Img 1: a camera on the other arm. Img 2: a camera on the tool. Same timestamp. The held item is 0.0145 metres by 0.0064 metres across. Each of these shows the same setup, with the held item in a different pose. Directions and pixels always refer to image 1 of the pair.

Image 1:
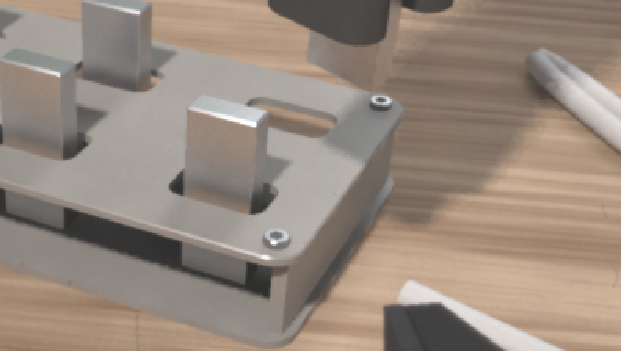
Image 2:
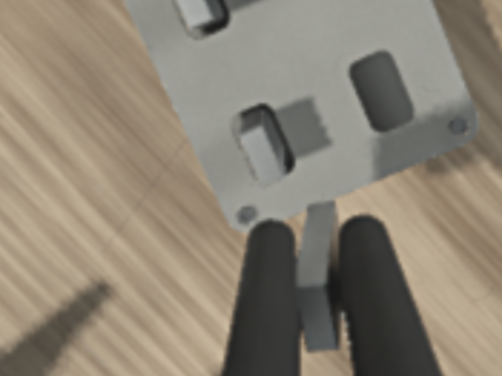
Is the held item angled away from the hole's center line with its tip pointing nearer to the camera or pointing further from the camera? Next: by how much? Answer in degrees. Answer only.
10° further

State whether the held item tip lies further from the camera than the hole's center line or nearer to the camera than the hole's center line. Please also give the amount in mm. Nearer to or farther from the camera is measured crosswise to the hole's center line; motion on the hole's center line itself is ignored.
30.7 mm nearer

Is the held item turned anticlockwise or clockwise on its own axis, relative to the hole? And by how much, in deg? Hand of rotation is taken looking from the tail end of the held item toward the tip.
13° clockwise
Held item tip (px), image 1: [347, 70]
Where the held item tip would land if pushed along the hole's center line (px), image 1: [333, 196]

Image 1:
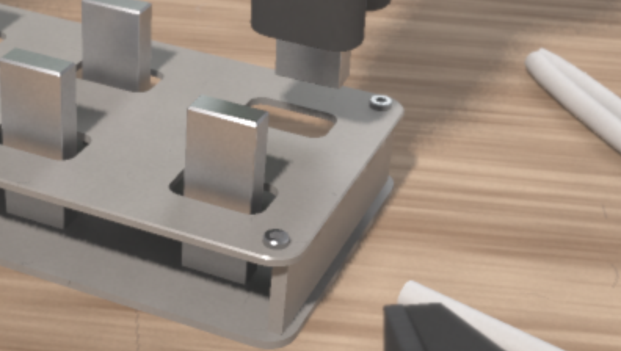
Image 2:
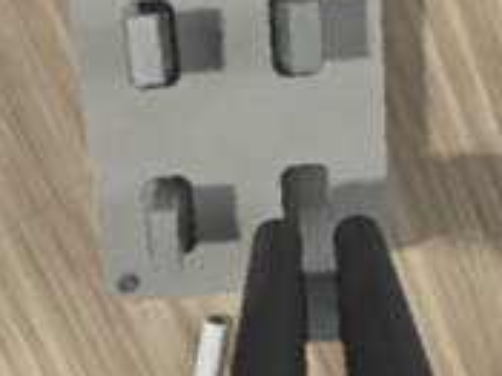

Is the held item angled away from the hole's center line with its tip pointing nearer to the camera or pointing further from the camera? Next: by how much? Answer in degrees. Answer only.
6° further

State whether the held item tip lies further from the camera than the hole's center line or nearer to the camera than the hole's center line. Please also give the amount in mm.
1.0 mm nearer

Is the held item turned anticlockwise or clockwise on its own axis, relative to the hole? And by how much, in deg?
0°
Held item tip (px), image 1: [312, 76]
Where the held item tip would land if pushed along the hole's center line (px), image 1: [307, 121]

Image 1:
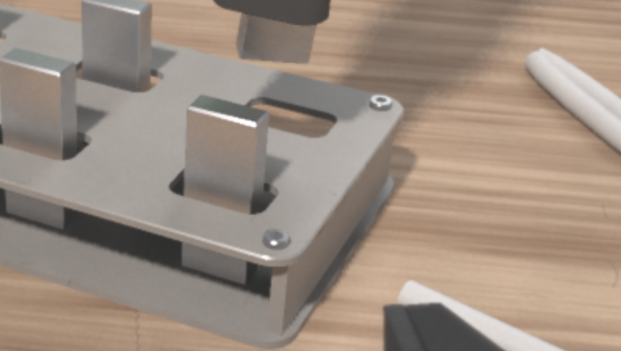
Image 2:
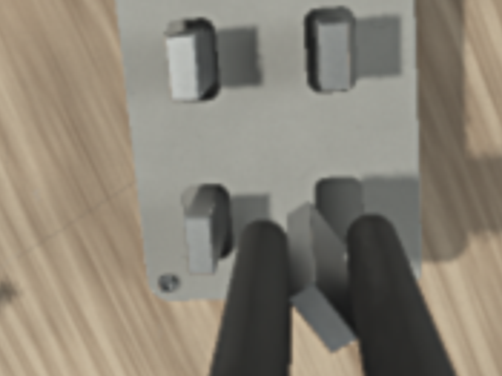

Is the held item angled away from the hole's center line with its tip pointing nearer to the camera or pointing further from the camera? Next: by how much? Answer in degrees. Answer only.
2° further

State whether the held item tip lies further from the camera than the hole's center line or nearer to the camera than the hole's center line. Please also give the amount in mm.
5.1 mm nearer

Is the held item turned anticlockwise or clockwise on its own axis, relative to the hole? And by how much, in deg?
31° anticlockwise
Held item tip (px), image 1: [271, 55]
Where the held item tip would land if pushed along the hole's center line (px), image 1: [266, 126]

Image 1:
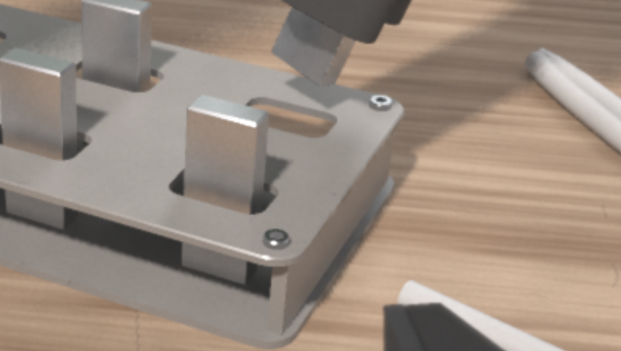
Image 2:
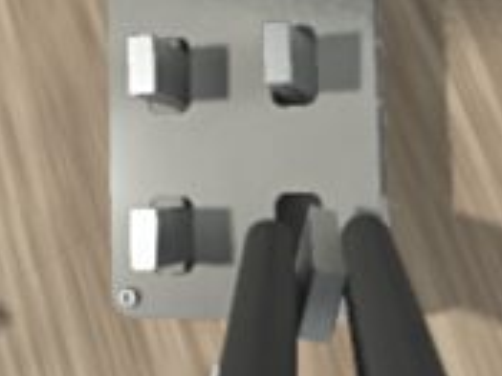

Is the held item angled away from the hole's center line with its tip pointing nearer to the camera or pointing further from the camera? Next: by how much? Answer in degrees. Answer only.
6° nearer

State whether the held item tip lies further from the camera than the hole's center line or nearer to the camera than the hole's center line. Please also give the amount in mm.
5.6 mm further

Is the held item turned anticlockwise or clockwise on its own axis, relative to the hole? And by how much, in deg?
17° clockwise
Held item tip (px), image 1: [302, 69]
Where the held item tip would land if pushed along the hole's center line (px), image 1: [298, 105]

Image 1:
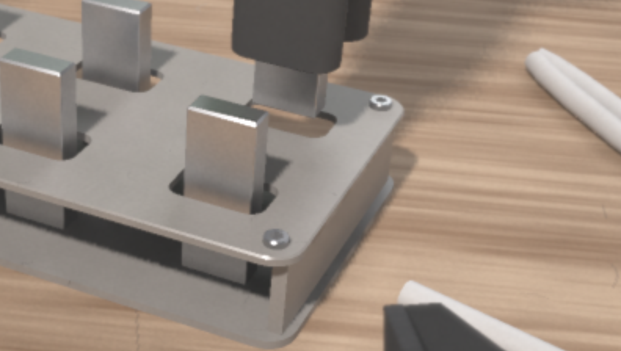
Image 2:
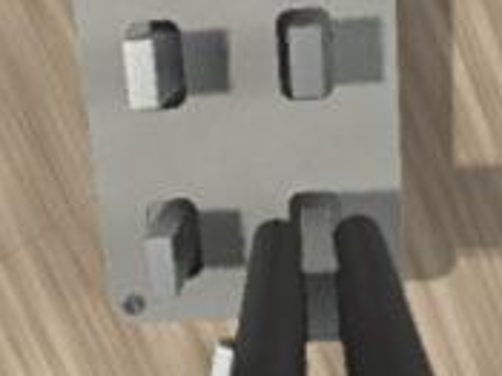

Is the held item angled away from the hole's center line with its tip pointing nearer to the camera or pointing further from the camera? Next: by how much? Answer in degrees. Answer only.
0°

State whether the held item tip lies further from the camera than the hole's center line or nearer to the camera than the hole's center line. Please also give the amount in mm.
0.0 mm

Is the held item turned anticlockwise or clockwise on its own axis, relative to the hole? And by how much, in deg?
0°
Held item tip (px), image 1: [288, 105]
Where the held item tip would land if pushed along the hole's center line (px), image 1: [287, 117]

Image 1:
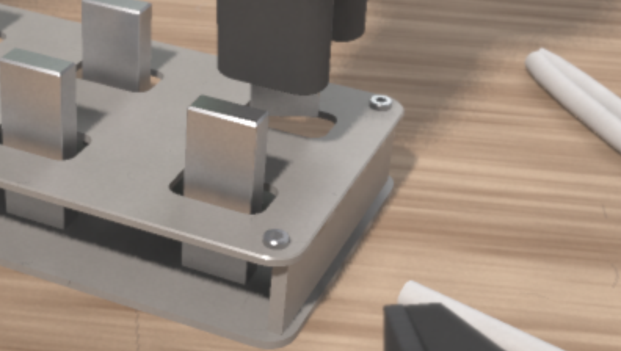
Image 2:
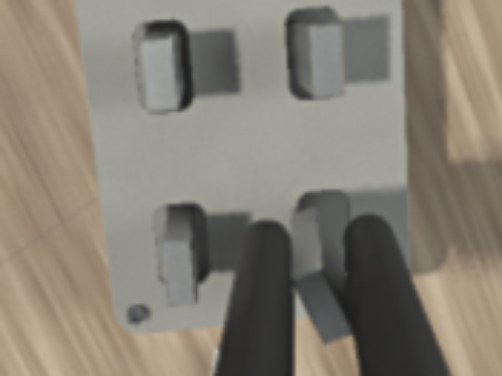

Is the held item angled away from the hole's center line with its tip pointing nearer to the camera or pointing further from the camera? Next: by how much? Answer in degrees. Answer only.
7° further

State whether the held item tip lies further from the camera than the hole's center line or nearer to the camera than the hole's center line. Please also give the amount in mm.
2.2 mm nearer

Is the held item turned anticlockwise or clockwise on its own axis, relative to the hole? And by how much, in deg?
21° anticlockwise
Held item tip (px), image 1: [284, 109]
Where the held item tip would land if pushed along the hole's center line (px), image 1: [283, 121]
